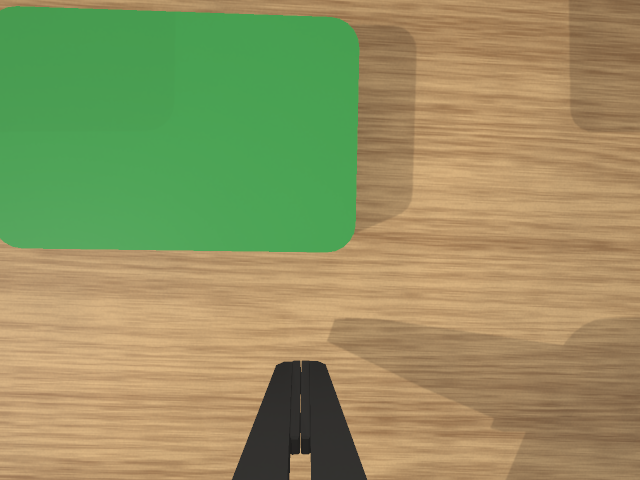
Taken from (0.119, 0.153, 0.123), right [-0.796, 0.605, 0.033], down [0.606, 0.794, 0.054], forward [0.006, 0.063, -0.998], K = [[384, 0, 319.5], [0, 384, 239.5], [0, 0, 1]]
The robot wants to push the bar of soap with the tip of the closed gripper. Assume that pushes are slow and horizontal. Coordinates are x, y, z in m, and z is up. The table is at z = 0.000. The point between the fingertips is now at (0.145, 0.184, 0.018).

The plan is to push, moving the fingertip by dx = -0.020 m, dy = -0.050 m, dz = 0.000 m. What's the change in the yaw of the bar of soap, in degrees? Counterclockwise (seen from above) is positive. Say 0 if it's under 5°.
11

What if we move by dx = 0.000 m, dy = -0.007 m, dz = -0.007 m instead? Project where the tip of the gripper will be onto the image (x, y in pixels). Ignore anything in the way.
(287, 340)

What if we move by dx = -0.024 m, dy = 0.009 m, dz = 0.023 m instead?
(412, 375)

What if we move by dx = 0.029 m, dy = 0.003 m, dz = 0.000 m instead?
(224, 441)

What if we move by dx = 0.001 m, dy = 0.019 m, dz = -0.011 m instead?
(336, 405)
